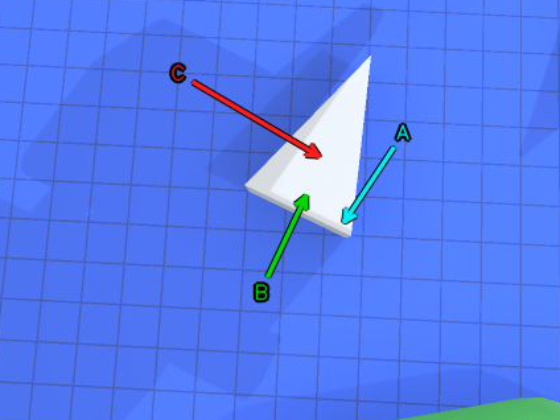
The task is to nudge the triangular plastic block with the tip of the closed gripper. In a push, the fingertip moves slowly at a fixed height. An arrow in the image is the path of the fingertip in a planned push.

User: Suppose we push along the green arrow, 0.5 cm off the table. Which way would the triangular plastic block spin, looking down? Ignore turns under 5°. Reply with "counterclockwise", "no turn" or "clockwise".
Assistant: no turn
